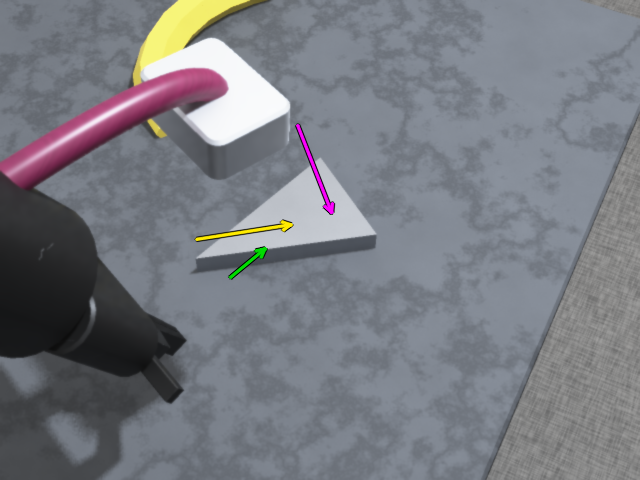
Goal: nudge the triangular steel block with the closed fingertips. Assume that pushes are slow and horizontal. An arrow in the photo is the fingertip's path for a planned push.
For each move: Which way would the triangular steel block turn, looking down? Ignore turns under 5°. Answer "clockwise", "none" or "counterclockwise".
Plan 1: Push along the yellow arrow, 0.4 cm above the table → counterclockwise
